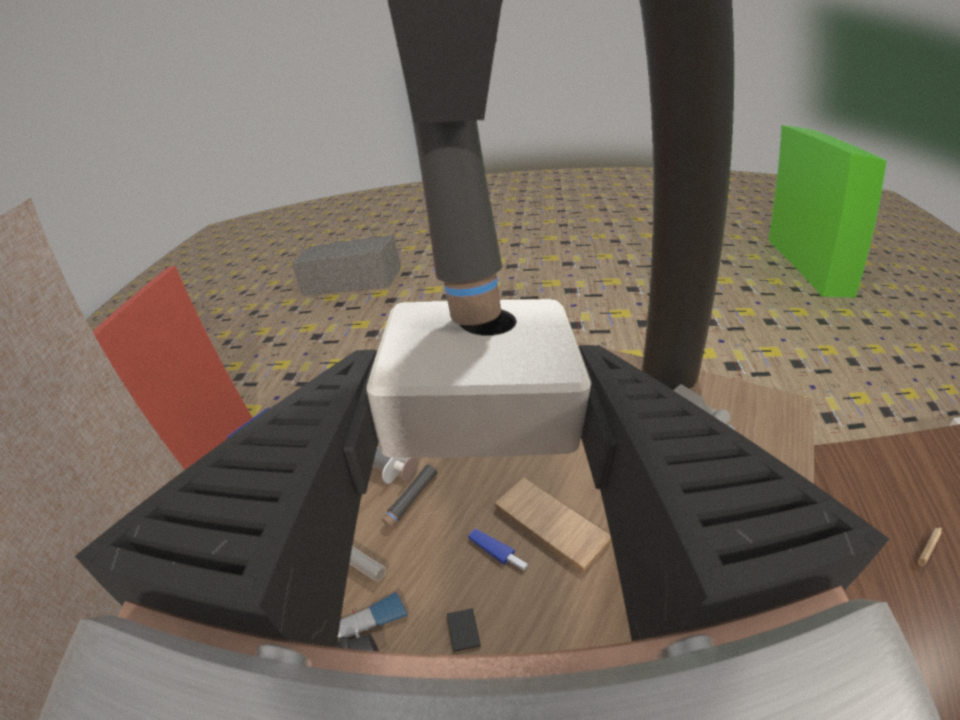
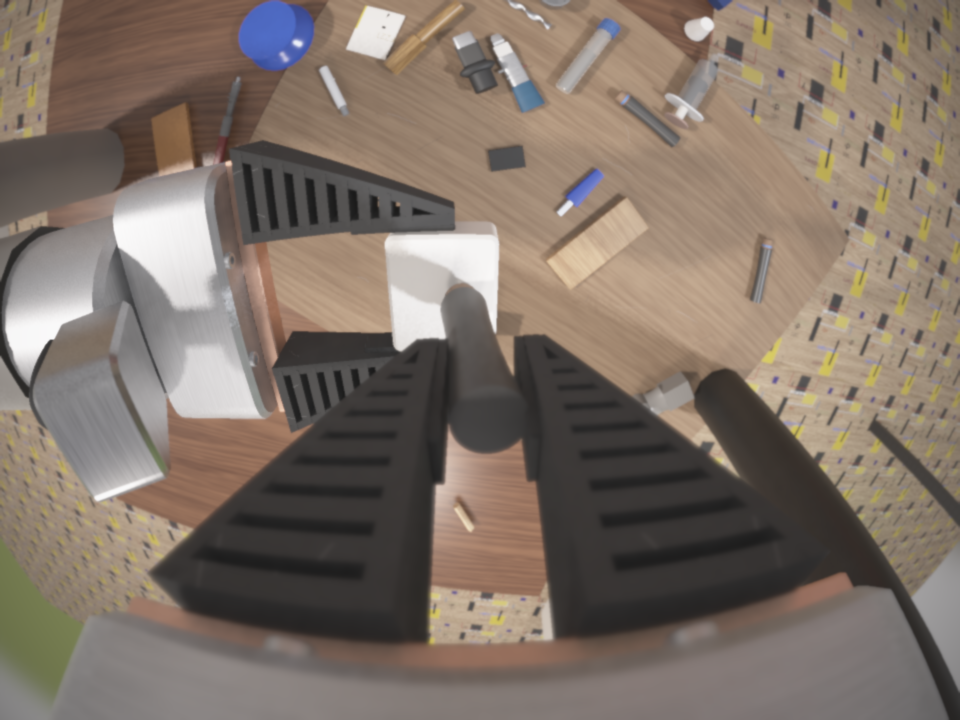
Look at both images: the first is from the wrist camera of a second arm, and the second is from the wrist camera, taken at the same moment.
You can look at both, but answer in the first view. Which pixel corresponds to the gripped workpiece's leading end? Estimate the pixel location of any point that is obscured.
[476, 314]

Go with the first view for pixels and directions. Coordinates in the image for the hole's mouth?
[487, 320]

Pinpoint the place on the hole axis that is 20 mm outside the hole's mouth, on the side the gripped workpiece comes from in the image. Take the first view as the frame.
[487, 225]

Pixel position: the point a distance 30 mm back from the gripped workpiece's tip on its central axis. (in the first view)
[451, 163]

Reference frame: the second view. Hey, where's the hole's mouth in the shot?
[462, 304]

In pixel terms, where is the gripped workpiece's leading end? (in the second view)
[461, 299]

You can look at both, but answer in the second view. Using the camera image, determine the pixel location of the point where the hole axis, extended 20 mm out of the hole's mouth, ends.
[460, 337]

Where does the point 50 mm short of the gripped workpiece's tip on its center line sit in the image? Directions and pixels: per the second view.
[480, 380]

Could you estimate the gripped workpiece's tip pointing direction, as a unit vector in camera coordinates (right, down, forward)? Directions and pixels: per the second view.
[-0.11, -0.42, 0.90]

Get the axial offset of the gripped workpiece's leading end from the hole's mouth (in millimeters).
1.7 mm

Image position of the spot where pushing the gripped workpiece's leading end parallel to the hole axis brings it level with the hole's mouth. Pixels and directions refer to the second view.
[461, 297]

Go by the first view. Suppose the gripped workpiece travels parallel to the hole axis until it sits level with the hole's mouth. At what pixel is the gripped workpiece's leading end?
[476, 321]

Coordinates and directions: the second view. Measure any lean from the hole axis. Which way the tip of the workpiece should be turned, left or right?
It should be turned to the right.

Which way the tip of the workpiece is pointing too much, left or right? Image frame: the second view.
It points too much to the left.

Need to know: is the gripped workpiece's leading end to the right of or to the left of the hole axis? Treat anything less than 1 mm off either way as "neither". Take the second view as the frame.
neither

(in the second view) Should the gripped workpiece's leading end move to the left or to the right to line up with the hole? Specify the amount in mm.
right, 0.3 mm

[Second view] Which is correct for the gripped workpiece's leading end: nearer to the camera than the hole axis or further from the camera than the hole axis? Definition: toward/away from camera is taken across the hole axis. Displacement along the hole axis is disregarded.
nearer

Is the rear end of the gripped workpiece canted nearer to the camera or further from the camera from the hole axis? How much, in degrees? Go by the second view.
nearer, 8 deg
